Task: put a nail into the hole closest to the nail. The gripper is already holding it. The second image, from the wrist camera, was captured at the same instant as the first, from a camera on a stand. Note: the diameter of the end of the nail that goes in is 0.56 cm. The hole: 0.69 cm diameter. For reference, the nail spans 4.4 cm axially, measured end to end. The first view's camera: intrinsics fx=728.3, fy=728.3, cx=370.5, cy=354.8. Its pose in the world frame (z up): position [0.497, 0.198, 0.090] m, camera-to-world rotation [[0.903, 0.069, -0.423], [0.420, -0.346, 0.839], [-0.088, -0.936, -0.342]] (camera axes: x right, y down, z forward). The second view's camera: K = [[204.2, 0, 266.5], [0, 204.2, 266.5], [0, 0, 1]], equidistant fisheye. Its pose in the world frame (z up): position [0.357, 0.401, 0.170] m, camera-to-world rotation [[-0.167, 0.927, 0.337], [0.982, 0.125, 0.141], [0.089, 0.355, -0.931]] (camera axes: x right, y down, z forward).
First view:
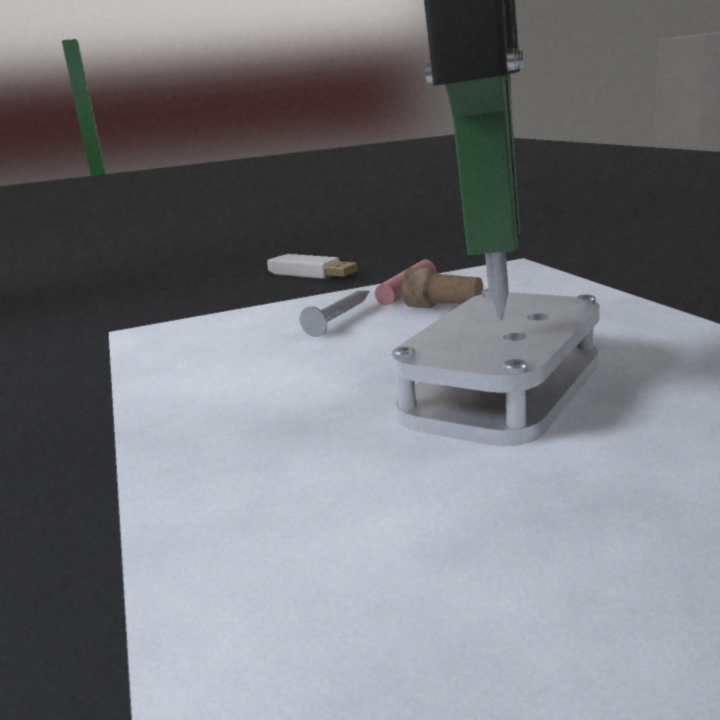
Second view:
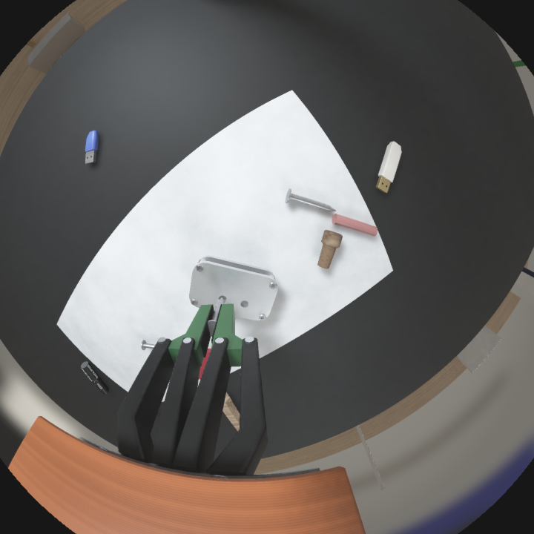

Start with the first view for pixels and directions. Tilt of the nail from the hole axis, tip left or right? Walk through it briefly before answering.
Tip at [501, 320]
10 mm back along its center line: [498, 286]
If it were straight, that would be at [500, 286]
The difference has a component of 1.9 px left
At about 3.62 px/mm, that's 1.9 / 3.62 = 0.5 mm
Its back end leans asin(0.5 / 10) = 3° that way, so its tip points right
Final answer: Right
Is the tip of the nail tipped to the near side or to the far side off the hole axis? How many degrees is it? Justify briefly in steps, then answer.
If it were straight, the nail would be seen about 72° from end-on
It's seen about 71° from end-on
Its back end leans 72 - 71 = 1° to the near side, so its tip points to the far side
Final answer: 1° to the far side
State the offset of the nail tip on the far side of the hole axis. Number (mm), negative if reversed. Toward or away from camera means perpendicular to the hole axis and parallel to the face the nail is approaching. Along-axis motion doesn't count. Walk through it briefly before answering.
The first view: tip at [501, 320], hole at [515, 336]
The second view: tip at [222, 297], hole at [222, 299]
Let g be the gap along the axis, d the offset away from the first view's camera, and s the offset to the right in the first view
s ≈ -3.8 mm
In the first view it looks 4.8 mm out along the axis: 0.94 g + 0.33 d = 4.8
In the second view it looks -0.6 mm across the axis (right is positive): 0.93 d + 0.37 s = -0.6
Solving: g = 4.8 mm, d = 0.9 mm
Final answer: 0.9
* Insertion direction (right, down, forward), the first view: [0.09, 0.94, 0.34]
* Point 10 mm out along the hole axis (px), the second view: [221, 305]
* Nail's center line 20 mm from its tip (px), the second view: [218, 310]
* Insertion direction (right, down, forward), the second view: [-0.09, -0.35, 0.93]
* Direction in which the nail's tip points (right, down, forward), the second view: [-0.07, -0.31, 0.95]
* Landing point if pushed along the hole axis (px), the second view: [222, 295]
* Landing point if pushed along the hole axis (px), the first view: [501, 336]
